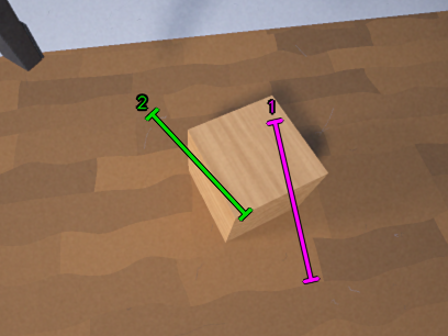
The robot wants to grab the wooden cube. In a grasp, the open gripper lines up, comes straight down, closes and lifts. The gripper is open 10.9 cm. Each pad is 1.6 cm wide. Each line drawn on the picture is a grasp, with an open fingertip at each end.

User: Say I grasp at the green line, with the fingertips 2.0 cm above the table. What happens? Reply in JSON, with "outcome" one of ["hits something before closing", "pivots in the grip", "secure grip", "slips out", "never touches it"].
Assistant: {"outcome": "hits something before closing"}
